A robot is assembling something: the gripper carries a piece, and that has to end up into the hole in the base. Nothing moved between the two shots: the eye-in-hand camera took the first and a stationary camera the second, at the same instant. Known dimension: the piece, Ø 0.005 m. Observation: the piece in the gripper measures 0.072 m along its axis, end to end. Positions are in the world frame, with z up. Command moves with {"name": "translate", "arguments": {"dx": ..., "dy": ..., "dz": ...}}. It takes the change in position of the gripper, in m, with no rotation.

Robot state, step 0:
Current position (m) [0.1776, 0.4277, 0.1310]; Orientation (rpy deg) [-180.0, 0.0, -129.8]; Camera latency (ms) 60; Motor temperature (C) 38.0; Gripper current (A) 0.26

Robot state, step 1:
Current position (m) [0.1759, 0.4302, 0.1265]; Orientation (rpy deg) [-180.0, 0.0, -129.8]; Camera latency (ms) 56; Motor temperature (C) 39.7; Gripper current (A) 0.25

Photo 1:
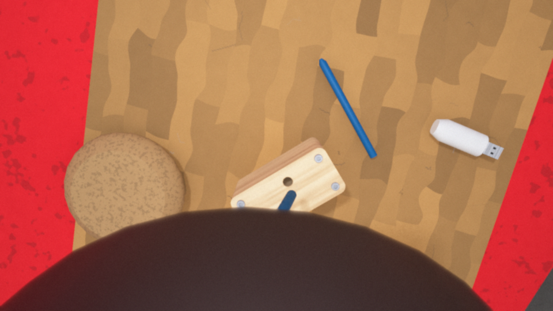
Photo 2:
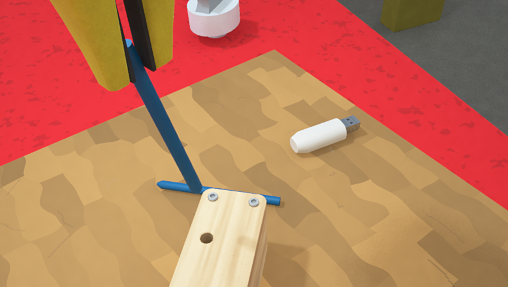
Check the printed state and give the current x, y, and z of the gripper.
[0.1759, 0.4302, 0.1265]
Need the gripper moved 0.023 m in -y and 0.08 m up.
{"name": "translate", "arguments": {"dx": 0.0000, "dy": -0.0230, "dz": 0.0800}}
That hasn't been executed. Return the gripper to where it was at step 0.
{"name": "translate", "arguments": {"dx": 0.0017, "dy": -0.0025, "dz": 0.0045}}
